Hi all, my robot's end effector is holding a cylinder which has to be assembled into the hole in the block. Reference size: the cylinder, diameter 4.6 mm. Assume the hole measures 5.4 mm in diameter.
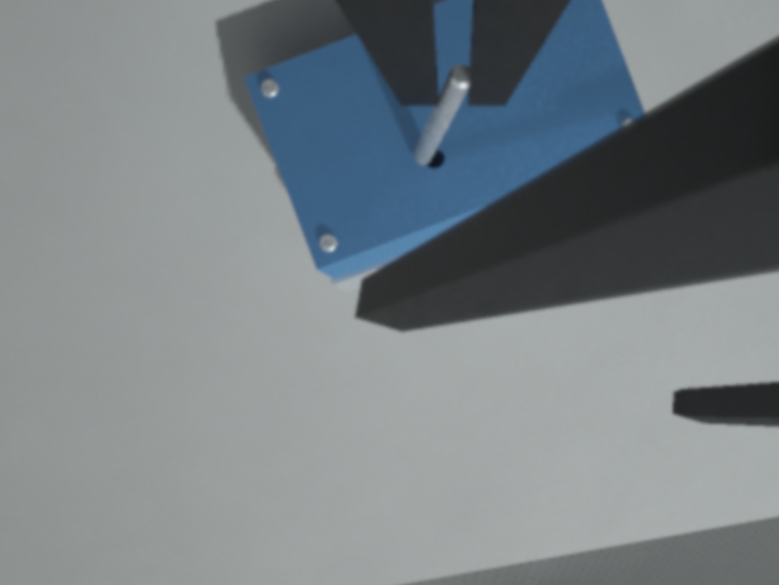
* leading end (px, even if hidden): [422, 156]
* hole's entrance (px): [434, 158]
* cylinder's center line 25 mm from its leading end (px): [436, 126]
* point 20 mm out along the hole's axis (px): [432, 135]
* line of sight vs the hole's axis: 15 degrees
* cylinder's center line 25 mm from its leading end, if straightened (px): [417, 127]
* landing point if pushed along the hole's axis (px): [422, 157]
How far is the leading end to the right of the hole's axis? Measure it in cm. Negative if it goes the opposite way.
-0.32
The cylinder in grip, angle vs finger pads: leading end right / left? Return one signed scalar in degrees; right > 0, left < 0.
-10
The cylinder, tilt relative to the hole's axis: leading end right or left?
left
